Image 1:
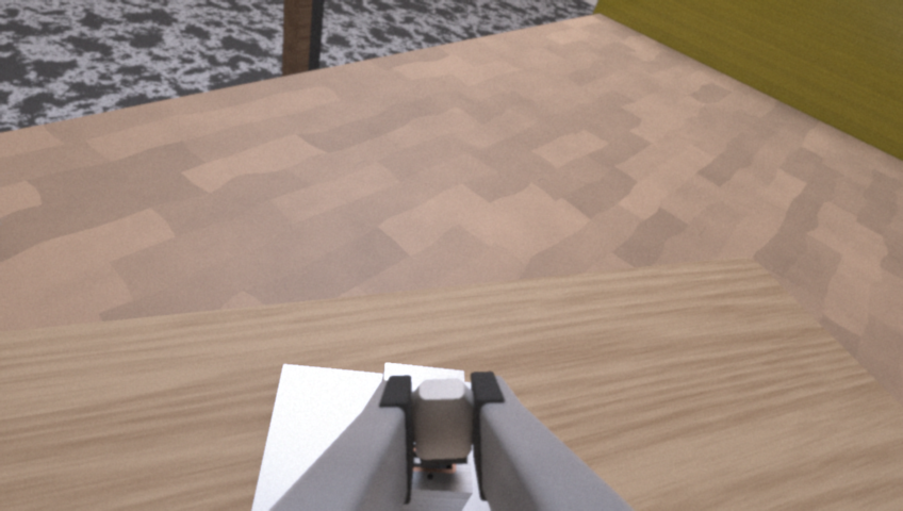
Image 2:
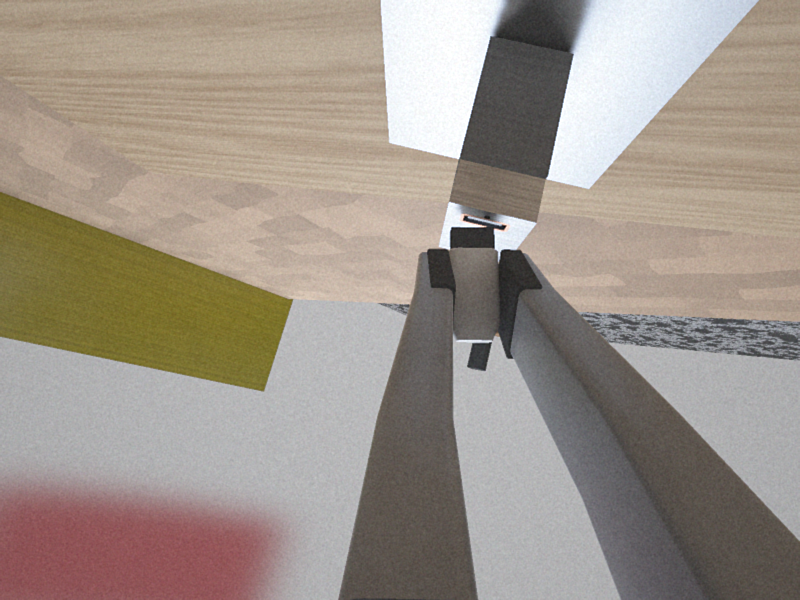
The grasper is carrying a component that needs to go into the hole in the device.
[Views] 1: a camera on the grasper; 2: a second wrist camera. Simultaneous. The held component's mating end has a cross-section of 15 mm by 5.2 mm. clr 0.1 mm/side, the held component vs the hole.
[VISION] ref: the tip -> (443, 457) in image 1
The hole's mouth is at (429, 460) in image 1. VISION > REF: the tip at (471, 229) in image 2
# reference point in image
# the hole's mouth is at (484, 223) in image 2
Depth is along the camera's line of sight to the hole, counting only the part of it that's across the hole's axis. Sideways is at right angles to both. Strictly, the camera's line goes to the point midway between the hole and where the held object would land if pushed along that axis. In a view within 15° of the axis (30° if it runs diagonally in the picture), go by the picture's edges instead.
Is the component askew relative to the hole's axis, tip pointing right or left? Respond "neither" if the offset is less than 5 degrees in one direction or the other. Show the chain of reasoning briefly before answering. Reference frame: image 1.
Tip at (443, 457)
30 mm back along its center line: (442, 406)
If it were straight, that would be at (468, 407)
The difference has a component of 23.6 px left
At about 3.6 px/mm, that's 23.6 / 3.6 = 6.6 mm
Its tail end leans asin(6.6 / 30) = 13° that way, so its tip points right
So: right

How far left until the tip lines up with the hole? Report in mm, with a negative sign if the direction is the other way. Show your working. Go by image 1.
Tip at (443, 457), hole at (429, 460)
Gap along the axis ≈ 3.7 mm
Pushed straight in, it lands at (441, 463)
Its miss has a component of 11.8 px right
Scale that way ≈ 3.13 px/mm
Offset = 11.8 / 3.13 = 3.8 mm
So: 3.8

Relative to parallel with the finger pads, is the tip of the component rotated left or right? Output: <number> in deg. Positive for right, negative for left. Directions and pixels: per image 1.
0

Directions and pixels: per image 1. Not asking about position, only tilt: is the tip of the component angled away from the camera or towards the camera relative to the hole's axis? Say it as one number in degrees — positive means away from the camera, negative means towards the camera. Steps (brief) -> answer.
Tip at (443, 457)
30 mm back along its center line: (442, 406)
If it were straight, that would be at (468, 407)
The difference has a component of 9.3 px towards the camera
At about 3.04 px/mm, that's 9.3 / 3.04 = 3.1 mm
Its tail end leans asin(3.1 / 30) = 6° that way, so its tip points away from the camera
So: 6
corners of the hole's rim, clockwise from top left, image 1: (406, 450), (452, 453), (452, 469), (406, 466)
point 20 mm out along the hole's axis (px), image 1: (443, 428)
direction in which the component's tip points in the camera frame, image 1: [0.01, 0.73, 0.68]
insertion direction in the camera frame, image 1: [-0.24, 0.72, 0.65]
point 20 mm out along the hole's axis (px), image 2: (471, 276)
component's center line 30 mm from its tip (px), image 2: (473, 313)
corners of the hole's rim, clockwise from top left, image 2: (464, 214), (507, 225), (503, 230), (462, 220)
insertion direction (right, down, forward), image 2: [0.25, -0.95, 0.20]
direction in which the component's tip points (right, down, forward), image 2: [0.01, -0.98, 0.20]
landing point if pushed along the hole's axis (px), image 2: (474, 219)
